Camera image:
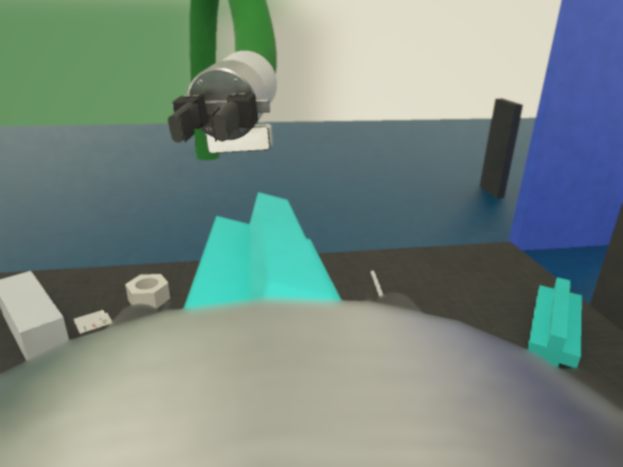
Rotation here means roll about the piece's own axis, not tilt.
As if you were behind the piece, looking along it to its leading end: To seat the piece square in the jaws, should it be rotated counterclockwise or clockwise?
Counterclockwise

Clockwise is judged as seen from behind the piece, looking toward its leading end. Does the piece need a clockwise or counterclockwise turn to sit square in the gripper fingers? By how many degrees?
17° counterclockwise
